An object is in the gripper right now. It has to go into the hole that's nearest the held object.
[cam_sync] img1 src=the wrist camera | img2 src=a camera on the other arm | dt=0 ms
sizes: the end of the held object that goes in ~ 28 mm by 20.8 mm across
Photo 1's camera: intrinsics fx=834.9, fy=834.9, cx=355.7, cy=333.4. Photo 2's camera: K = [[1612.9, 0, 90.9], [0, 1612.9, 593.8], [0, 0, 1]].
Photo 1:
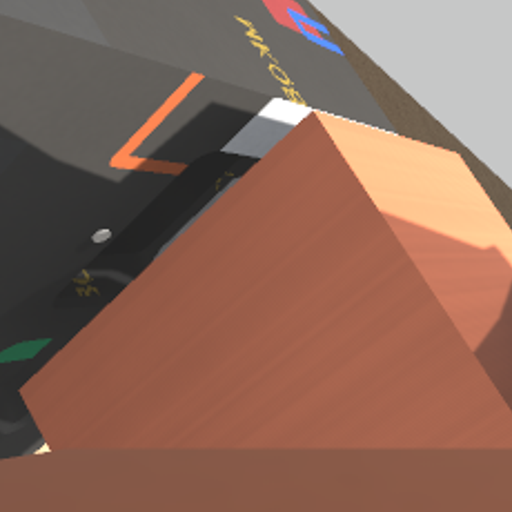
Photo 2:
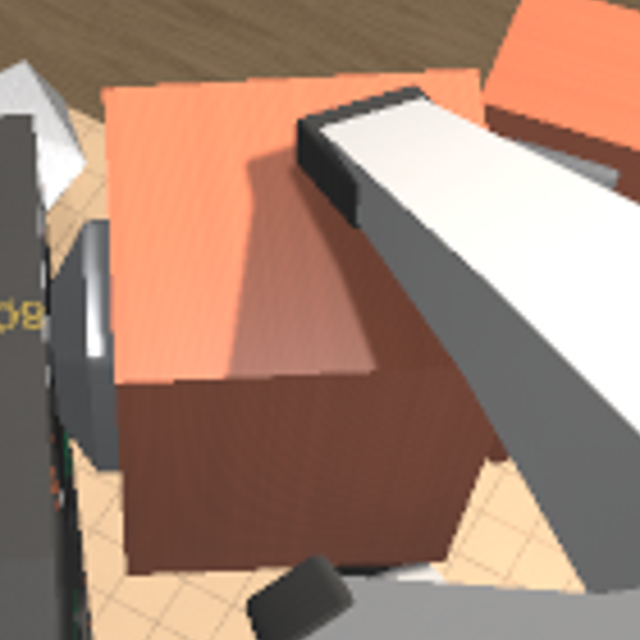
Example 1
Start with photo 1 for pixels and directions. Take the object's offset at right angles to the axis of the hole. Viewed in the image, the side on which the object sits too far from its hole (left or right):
Right

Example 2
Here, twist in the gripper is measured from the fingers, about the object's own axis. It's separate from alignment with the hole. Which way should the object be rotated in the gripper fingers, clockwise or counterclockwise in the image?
Clockwise

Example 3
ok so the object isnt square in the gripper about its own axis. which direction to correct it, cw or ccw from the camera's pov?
cw

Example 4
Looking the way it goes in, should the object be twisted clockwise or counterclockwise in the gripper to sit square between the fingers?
It should be twisted clockwise in the gripper.
